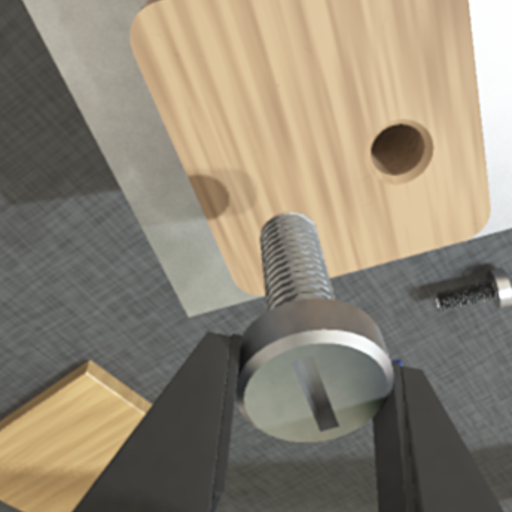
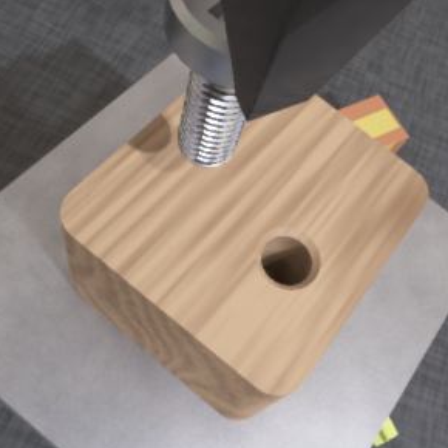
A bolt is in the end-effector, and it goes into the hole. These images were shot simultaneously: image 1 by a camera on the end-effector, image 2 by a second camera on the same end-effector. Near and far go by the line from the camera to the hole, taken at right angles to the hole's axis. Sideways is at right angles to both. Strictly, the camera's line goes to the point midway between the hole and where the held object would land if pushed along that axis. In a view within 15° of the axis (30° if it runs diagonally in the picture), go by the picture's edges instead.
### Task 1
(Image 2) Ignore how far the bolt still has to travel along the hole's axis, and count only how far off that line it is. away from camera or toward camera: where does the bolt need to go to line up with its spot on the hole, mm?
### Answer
toward camera, 6 mm
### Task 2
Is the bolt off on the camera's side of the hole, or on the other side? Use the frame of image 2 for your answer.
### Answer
the other side
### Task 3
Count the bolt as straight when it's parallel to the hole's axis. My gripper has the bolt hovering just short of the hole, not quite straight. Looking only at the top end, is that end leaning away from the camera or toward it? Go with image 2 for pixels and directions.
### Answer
Toward the camera.
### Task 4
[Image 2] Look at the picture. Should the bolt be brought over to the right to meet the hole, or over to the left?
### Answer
right
